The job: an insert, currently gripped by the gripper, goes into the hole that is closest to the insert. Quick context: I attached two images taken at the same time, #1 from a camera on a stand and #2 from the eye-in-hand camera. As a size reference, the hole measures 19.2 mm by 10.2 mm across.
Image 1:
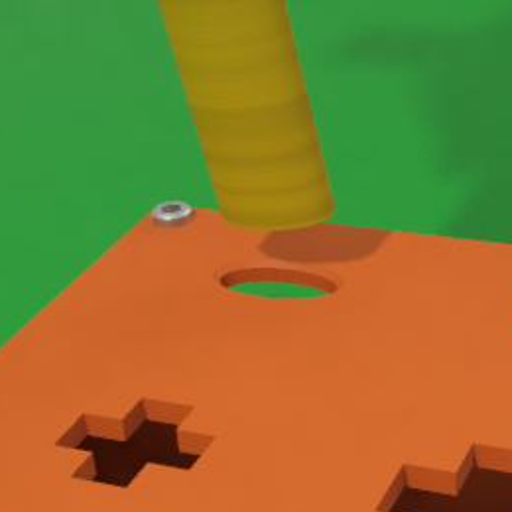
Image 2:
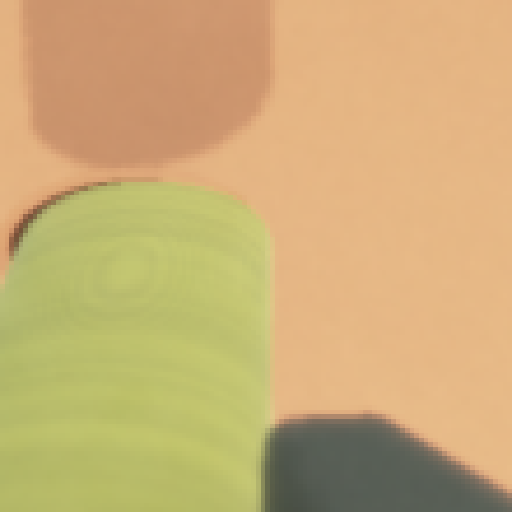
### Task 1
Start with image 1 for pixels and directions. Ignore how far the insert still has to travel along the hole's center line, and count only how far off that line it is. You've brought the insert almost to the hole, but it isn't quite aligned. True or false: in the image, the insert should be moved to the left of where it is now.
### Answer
True

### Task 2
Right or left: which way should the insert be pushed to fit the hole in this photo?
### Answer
It should be pushed to the left.

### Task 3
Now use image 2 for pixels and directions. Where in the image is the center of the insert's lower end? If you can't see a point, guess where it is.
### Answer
(146, 245)

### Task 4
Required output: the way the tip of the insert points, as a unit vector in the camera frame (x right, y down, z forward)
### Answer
[0.09, -0.40, 0.91]

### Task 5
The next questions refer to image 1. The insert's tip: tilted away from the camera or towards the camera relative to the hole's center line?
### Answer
away

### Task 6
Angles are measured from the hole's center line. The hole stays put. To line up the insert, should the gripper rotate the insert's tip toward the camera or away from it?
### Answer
Rotate the tip 5° toward the camera.

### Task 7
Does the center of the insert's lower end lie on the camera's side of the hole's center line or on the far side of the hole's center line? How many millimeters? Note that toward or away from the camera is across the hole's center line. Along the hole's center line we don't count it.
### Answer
far side, 0.3 mm

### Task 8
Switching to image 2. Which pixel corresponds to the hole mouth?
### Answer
(130, 246)

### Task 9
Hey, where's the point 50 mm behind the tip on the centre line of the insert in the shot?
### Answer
(97, 443)

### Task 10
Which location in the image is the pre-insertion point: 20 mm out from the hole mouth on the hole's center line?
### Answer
(144, 263)

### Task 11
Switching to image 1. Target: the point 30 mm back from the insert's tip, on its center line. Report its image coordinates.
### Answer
(227, 24)

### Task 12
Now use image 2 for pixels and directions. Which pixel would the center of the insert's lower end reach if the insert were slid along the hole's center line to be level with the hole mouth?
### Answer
(138, 237)

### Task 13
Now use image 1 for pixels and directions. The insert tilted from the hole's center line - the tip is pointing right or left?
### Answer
right

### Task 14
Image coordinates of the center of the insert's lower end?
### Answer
(278, 212)

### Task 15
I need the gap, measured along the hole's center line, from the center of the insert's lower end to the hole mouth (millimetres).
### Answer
10.7 mm

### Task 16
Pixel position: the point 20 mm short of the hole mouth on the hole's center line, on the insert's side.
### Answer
(267, 155)

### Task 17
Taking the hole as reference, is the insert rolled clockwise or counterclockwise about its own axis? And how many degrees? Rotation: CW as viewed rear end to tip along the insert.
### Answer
0°

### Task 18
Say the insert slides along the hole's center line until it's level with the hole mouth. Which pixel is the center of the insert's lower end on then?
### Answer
(283, 277)

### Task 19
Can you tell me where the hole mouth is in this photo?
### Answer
(277, 278)

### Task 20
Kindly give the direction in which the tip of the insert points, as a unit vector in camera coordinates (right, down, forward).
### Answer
[0.23, 0.75, 0.62]
